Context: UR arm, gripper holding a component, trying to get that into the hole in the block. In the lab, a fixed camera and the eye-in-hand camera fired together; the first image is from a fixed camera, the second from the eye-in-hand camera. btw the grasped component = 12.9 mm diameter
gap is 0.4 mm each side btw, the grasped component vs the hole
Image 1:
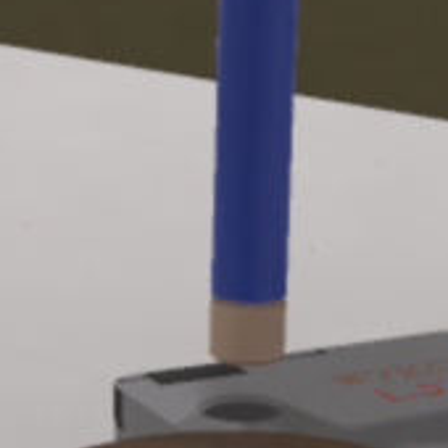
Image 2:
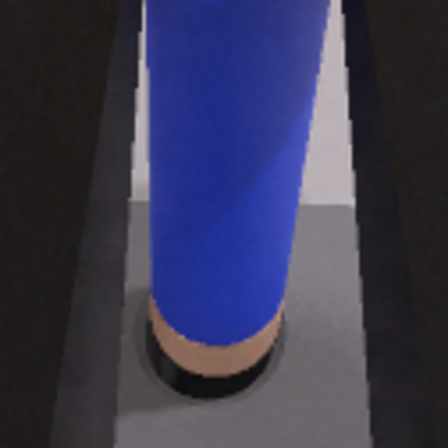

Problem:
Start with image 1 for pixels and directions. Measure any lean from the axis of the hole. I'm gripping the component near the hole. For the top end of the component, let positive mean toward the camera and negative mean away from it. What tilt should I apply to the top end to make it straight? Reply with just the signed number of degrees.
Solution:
3

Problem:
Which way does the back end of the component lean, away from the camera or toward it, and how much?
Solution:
Away from the camera, 3 degrees.

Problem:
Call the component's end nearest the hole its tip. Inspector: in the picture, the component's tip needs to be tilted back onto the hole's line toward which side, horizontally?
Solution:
Right

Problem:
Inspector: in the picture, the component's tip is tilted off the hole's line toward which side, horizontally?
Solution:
Left

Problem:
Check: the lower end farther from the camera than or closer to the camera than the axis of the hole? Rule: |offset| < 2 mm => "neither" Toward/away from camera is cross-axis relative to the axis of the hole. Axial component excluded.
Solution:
neither
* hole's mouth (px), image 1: (241, 407)
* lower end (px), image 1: (246, 358)
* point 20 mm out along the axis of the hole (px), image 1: (241, 294)
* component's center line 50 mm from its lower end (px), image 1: (256, 65)
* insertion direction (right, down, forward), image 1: [0.02, 0.96, 0.27]
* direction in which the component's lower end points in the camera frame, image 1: [-0.01, 0.98, 0.22]
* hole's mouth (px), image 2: (209, 331)
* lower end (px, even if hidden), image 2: (215, 314)
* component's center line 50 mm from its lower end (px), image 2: (229, 120)
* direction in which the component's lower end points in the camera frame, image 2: [-0.05, 0.54, 0.84]
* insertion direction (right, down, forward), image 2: [-0.01, 0.59, 0.81]
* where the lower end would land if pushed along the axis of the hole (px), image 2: (216, 343)
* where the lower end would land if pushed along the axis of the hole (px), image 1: (246, 405)

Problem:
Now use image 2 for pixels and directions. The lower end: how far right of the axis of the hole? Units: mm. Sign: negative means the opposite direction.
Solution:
+1

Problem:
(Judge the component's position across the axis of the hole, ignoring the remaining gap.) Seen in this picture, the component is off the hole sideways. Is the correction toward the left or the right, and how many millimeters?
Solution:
Toward the left, 1 mm
